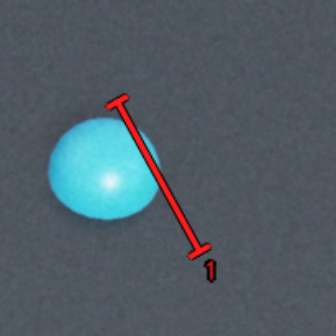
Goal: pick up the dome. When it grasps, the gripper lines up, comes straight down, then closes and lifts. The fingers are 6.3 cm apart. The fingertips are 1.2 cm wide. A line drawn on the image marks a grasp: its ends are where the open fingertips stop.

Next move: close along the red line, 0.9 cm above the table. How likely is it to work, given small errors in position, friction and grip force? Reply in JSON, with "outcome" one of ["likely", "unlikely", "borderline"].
{"outcome": "unlikely"}
